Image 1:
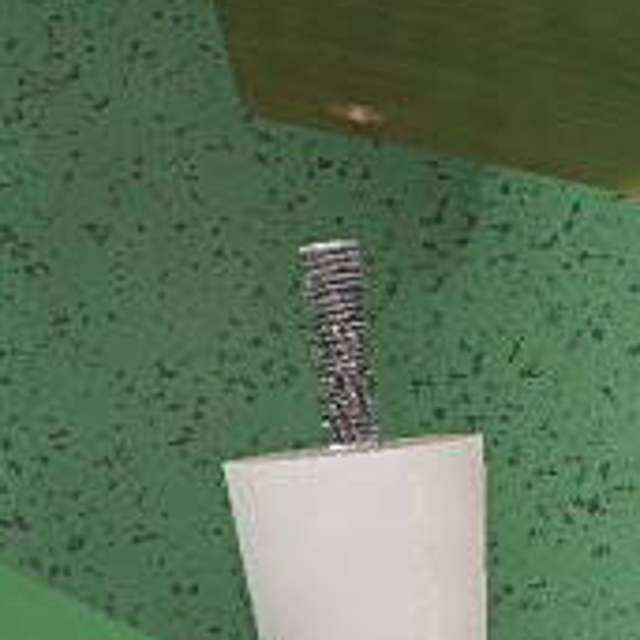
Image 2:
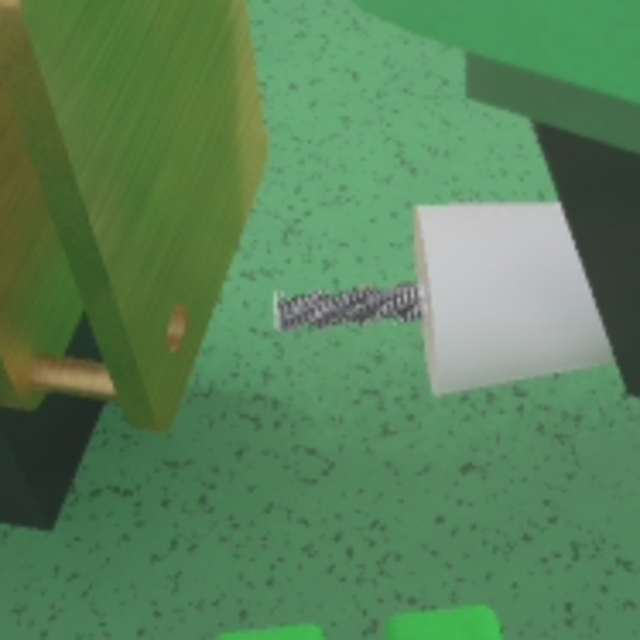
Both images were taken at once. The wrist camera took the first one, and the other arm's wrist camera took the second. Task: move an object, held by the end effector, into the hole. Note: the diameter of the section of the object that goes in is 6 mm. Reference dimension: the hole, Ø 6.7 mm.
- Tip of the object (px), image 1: (329, 245)
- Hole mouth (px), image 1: (353, 112)
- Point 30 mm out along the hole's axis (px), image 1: (298, 397)
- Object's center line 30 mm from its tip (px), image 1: (364, 550)
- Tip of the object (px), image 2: (275, 314)
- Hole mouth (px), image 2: (176, 326)
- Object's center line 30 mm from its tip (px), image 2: (499, 292)
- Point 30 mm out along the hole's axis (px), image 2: (388, 357)
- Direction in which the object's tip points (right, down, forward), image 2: [-1.00, 0.10, -0.02]
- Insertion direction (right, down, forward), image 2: [-0.98, -0.12, 0.18]
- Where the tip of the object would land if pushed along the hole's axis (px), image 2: (169, 299)
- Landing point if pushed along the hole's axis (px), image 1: (357, 100)

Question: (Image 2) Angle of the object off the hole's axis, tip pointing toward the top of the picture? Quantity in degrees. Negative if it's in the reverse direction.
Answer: -14

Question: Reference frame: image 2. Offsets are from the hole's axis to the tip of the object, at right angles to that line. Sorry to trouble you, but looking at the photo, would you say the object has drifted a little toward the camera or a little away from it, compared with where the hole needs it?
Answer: toward

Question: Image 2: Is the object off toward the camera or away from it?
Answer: toward

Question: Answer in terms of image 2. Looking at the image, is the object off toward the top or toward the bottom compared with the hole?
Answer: It's off toward the top of the image.

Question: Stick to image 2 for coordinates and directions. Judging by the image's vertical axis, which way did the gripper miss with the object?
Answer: Up

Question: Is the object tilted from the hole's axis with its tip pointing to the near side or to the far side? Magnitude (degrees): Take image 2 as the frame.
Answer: Near side, 10°

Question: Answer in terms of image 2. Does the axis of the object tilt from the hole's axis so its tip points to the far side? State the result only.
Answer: No

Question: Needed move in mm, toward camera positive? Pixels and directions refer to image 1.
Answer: -6 mm

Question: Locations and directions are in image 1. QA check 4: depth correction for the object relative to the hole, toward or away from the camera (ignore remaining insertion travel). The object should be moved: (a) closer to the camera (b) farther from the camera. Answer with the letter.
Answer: b
